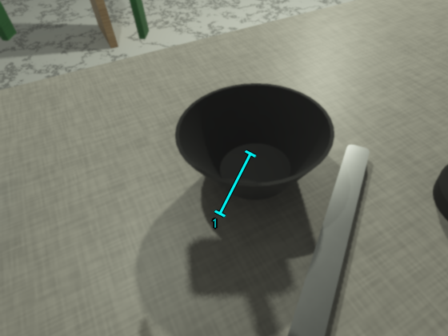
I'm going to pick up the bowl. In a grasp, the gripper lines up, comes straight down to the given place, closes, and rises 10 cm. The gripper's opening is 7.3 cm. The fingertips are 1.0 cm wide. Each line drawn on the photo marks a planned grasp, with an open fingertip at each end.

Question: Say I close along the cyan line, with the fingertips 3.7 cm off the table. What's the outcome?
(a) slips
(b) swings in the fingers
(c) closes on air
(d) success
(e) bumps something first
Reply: b
